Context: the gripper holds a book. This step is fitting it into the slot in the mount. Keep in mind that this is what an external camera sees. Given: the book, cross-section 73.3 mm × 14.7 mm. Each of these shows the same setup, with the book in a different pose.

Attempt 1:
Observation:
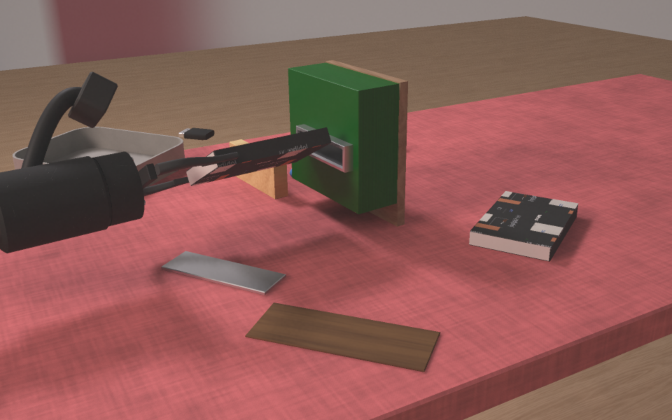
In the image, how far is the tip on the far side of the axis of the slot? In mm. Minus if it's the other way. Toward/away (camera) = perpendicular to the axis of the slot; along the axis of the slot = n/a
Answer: -1.8
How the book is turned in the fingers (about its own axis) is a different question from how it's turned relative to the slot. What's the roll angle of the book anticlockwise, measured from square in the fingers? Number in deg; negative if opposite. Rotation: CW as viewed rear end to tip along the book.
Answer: +1
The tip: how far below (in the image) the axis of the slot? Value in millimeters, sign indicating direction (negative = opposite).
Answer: -4.3
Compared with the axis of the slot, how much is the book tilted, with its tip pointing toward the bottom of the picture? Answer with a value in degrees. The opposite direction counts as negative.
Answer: 0
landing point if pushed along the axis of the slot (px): (319, 143)

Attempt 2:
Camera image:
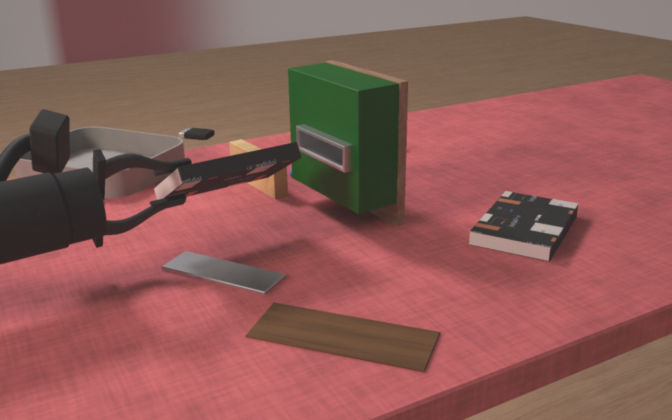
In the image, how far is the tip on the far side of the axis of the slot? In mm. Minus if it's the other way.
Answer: +2.2
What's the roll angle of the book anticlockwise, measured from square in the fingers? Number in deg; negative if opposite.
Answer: -32
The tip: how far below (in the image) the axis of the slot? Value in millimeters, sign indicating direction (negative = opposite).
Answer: +3.5
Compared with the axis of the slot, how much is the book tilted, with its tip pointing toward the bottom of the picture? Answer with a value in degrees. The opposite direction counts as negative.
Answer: 0
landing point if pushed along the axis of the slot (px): (318, 152)

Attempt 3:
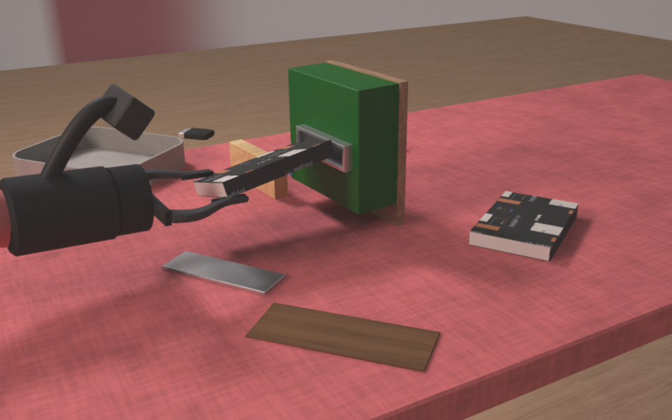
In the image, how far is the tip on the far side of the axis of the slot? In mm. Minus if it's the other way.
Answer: +5.0
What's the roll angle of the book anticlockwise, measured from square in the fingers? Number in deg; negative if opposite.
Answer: +19
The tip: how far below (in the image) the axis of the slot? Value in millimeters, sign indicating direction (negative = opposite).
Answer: -0.7
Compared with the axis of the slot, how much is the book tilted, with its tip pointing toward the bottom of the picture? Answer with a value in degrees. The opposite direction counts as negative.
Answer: -8
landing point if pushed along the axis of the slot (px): (316, 148)

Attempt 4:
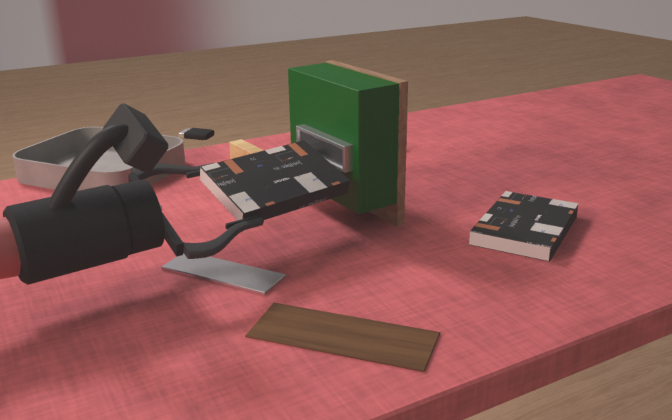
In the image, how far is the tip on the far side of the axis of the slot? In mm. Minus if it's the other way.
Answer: -8.8
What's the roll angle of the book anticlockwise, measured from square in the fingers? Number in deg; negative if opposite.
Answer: 0
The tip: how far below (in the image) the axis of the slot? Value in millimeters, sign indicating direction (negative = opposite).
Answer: +17.5
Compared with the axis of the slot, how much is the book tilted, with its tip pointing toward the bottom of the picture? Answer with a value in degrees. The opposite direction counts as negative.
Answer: -2
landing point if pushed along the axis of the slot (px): (328, 165)

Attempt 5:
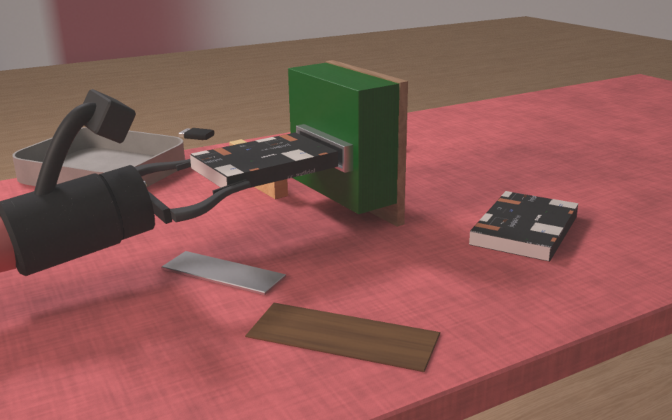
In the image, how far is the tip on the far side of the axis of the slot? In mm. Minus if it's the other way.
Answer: -0.4
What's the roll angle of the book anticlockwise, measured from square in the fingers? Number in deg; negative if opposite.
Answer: 0
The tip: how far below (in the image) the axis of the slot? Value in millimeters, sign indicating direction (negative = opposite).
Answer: -0.2
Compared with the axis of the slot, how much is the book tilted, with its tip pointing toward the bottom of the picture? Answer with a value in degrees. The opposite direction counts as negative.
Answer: 0
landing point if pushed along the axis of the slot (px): (319, 148)

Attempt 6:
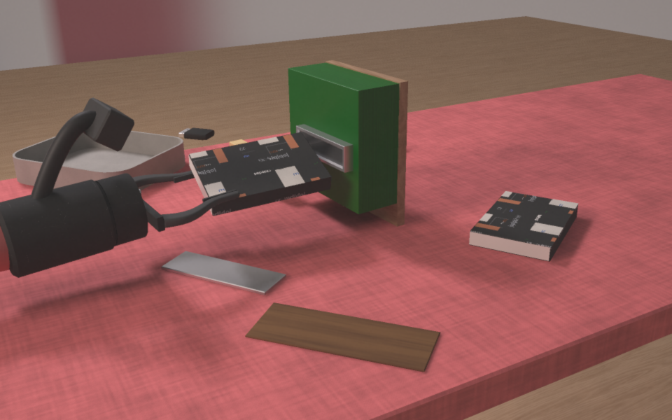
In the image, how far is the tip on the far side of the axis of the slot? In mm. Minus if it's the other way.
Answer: -0.3
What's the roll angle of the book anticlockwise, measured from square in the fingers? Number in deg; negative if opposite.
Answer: -18
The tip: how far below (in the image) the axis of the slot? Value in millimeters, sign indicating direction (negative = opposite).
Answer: +9.7
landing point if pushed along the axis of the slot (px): (321, 158)
